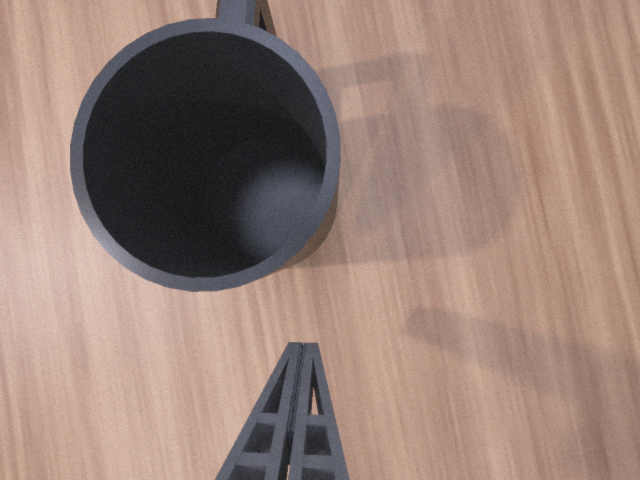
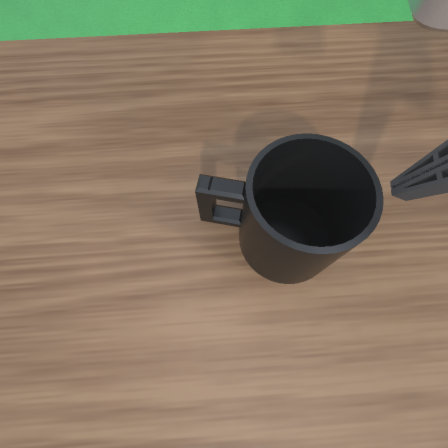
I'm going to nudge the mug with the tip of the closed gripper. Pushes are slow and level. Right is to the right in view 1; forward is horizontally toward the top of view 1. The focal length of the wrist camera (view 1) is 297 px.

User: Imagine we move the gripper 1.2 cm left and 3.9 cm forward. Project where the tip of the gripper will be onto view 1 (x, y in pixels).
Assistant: (269, 245)

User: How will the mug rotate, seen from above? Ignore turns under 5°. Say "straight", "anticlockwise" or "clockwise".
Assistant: straight
